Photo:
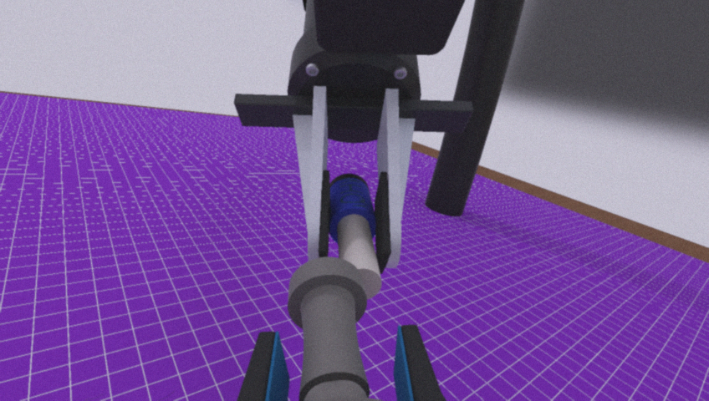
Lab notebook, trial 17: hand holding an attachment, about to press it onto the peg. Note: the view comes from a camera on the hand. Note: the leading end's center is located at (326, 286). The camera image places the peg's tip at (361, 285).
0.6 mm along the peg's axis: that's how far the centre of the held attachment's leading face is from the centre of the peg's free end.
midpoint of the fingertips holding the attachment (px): (340, 353)
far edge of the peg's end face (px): (361, 300)
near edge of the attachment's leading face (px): (323, 256)
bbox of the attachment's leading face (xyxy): [288, 256, 362, 313]
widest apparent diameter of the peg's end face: 41 px
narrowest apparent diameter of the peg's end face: 32 px
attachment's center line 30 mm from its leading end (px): (333, 374)
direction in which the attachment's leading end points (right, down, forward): [-0.12, -0.46, 0.88]
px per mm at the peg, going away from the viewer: 2.5
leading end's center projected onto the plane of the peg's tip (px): (326, 284)
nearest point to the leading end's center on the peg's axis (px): (361, 286)
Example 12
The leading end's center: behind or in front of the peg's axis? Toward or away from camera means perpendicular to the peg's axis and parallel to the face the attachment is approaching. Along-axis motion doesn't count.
in front
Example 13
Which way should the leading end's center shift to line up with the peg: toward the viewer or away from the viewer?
away
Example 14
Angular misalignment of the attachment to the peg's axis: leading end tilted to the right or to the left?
left
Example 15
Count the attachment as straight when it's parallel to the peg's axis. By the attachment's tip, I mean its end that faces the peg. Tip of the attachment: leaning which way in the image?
Left
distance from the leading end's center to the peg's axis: 11 mm
